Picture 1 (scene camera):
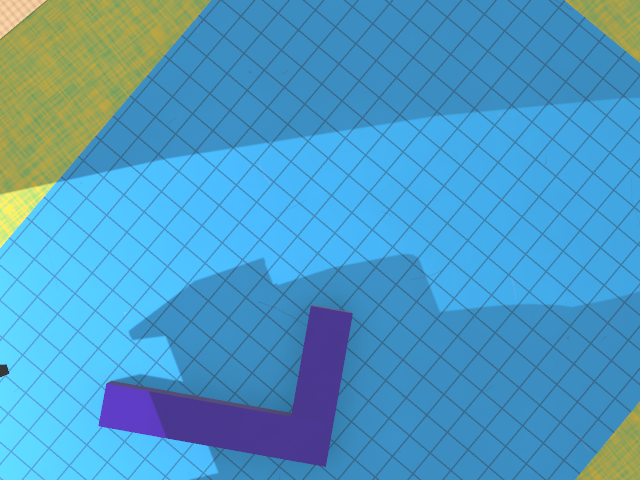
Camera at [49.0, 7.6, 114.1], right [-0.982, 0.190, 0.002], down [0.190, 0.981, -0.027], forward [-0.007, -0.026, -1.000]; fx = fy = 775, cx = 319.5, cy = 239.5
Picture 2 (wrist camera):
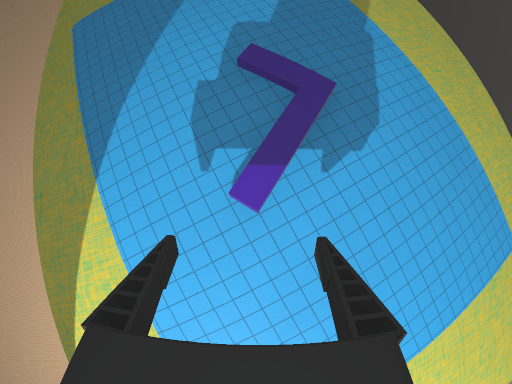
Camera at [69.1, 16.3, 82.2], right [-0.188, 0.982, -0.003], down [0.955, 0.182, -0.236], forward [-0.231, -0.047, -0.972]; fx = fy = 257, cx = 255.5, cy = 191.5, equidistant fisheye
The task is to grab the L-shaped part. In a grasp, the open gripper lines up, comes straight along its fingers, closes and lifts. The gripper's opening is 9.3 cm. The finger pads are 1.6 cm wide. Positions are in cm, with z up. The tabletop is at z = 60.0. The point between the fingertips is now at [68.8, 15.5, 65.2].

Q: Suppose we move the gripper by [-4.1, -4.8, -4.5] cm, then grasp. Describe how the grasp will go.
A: A finger hits the L-shaped part on the way in.

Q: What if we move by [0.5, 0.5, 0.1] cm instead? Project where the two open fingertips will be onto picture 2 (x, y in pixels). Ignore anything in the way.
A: [182, 253] and [321, 254]

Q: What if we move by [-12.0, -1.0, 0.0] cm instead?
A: [205, 92] and [320, 93]
